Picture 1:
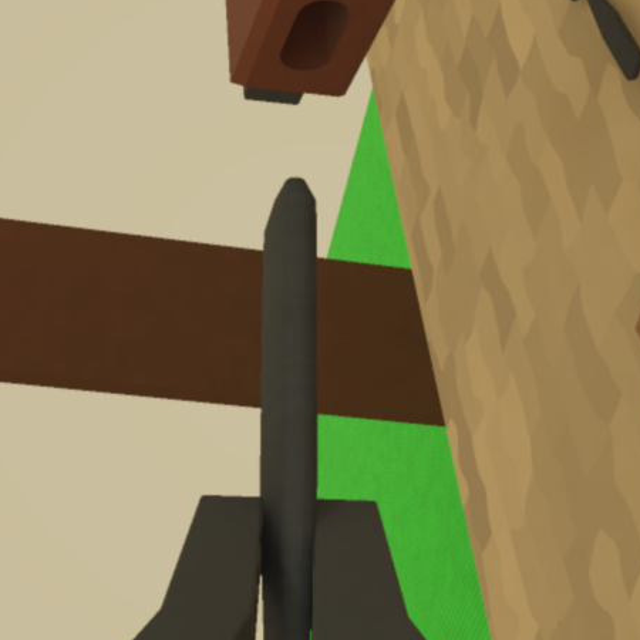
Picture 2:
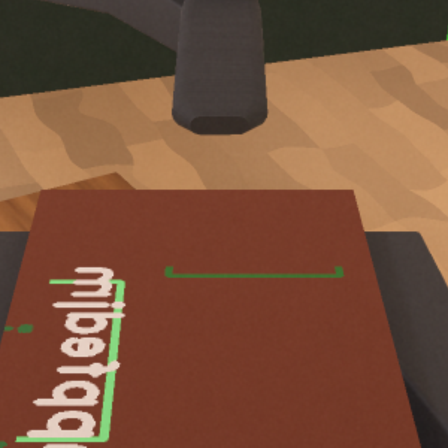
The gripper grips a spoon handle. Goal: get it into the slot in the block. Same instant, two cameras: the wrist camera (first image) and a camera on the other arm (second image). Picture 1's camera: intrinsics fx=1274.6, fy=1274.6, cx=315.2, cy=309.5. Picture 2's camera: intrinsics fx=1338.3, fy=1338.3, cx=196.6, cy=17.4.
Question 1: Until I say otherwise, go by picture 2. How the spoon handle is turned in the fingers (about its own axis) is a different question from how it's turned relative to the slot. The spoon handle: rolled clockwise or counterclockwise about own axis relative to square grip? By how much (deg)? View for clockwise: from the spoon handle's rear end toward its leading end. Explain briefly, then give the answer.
Across its leading end, its midline runs from (190, 125) to (248, 125)
Square in the fingers, that would run from (191, 118) to (247, 132)
So it's rolled about 16° clockwise
Answer: Clockwise, 16 degrees

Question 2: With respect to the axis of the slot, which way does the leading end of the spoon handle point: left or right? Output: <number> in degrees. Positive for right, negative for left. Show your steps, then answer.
Leading end at (219, 125)
30 mm back along its center line: (220, 40)
If it were straight, that would be at (216, 52)
The difference has a component of 4.6 px right
At about 6.42 px/mm, that's 4.6 / 6.42 = 0.7 mm
Its rear end leans asin(0.7 / 30) = 1° that way, so its leading end points left
Answer: -1

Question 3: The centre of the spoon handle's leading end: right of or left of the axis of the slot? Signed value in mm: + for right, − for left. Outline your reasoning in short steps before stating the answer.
Leading end at (219, 125), slot at (218, 250)
Gap along the axis ≈ 25.8 mm
Pushed straight in, it lands at (223, 210)
Its miss has a component of 6.3 px right
Scale that way ≈ 8.57 px/mm
Offset = 6.3 / 8.57 = 0.7 mm
Answer: +0.7

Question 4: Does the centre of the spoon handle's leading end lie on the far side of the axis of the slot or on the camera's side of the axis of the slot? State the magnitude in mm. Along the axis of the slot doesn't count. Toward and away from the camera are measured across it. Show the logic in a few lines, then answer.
Picture 2: leading end at (219, 125), slot at (218, 250)
Picture 1: leading end at (289, 191), slot at (314, 36)
Let g be the gap along the axis, d the offset away from picture 2's camera, and s the offset to the right in picture 2
s ≈ 0.7 mm
In picture 2 it looks 16.6 mm out along the axis: 0.46 g - 0.89 d = 16.6
In picture 1 it looks 19.8 mm out along the axis: 0.8 g + 0.23 d + 0.56 s = 19.8
Solving: g = 25.8 mm, d = -5.3 mm
Answer: Camera's side, 5.3 mm

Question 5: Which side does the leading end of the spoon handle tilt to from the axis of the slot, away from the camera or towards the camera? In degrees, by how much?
Away, 4 degrees

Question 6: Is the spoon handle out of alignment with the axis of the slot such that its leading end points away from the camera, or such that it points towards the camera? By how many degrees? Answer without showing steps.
Away, 4 degrees
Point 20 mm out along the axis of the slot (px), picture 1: (325, 156)
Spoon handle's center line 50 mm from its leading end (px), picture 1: (287, 563)
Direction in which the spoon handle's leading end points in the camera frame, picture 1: [0.00, -0.90, 0.43]
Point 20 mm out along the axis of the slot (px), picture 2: (216, 179)
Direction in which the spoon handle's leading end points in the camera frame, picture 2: [-0.02, 0.37, -0.93]
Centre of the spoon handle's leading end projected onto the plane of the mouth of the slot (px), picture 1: (277, 34)
